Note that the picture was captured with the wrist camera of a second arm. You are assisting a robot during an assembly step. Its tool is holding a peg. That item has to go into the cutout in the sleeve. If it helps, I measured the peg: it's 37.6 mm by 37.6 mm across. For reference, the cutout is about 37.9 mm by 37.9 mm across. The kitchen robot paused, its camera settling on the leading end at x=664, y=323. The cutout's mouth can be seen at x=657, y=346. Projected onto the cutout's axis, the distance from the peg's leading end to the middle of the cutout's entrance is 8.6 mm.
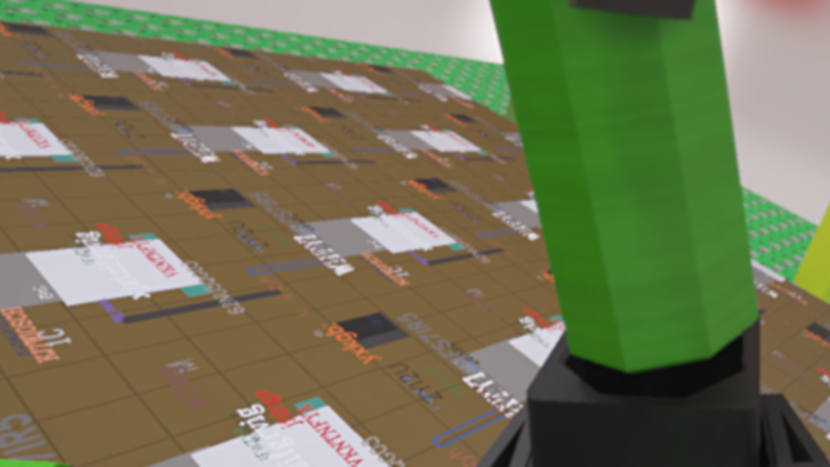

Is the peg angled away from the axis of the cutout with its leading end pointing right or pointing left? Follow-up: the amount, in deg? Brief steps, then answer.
Leading end at x=664, y=323
50 mm back along its center line: x=620, y=82
If it were straight, that would be at x=661, y=79
The difference has a component of 40.7 px left
At about 5.39 px/mm, that's 40.7 / 5.39 = 7.6 mm
Its tail end leans asin(7.6 / 50) = 9° that way, so its leading end points right
So: right, 9°
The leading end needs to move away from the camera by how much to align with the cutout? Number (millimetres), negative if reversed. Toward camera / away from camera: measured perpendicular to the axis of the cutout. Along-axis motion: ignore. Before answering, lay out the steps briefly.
Leading end at x=664, y=323, cutout at x=657, y=346
Gap along the axis ≈ 8.6 mm
Pushed straight in, it lands at x=665, y=360
Its miss has a component of 14.2 px toward the camera
Scale that way ≈ 2.28 px/mm
Offset = 14.2 / 2.28 = 6.2 mm
So: 6.2
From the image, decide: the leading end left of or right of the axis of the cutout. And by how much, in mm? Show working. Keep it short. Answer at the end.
Leading end at x=664, y=323, cutout at x=657, y=346
Gap along the axis ≈ 8.6 mm
Pushed straight in, it lands at x=665, y=360
Its miss has a component of 7.5 px right
Scale that way ≈ 4.63 px/mm
Offset = 7.5 / 4.63 = 1.6 mm
So: right, 1.6 mm
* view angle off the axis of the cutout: 62°
